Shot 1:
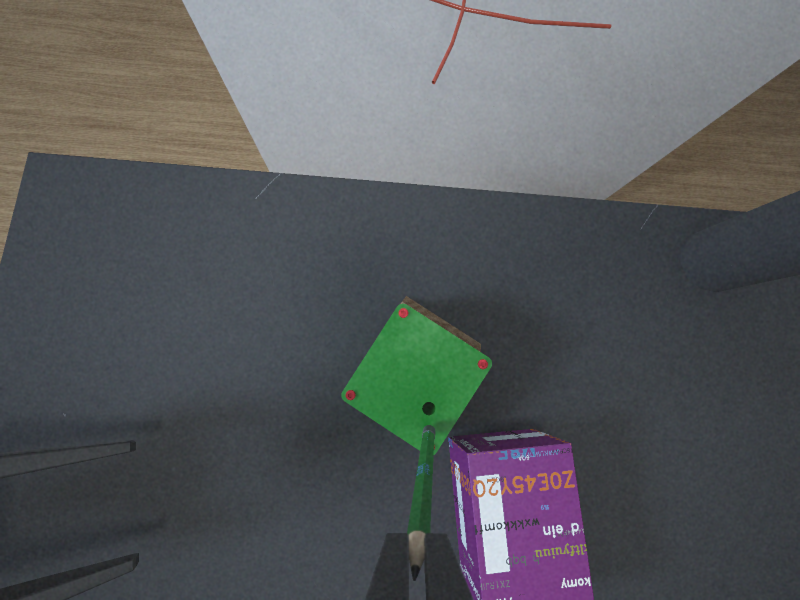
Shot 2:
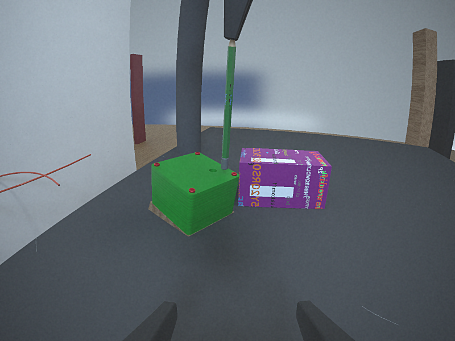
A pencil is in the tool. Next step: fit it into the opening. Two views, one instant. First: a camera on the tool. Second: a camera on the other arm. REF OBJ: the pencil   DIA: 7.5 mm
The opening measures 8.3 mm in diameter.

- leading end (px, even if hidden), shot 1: (429, 430)
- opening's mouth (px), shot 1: (428, 408)
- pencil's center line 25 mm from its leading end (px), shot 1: (428, 442)
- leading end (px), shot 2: (224, 168)
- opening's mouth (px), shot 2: (213, 170)
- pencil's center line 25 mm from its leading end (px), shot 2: (225, 147)
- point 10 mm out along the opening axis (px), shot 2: (214, 162)
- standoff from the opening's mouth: 5.1 mm
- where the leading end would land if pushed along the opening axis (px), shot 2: (223, 172)
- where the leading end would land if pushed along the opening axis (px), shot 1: (428, 428)
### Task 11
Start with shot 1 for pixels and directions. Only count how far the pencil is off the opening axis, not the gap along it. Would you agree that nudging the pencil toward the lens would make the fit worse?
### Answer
No
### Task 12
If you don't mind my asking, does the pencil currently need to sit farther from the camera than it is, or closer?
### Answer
closer
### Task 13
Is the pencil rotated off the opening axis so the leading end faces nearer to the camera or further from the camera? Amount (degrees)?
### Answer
further, 4.9°
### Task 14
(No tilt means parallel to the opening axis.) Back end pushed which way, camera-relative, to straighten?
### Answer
Away from the camera.
